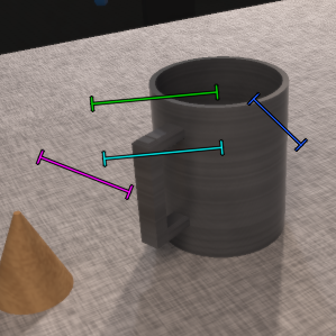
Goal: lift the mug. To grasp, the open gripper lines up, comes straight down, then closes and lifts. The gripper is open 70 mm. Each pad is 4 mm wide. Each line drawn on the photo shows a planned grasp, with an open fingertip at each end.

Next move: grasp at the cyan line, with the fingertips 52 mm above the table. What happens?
It's held firmly, and lifts cleanly.
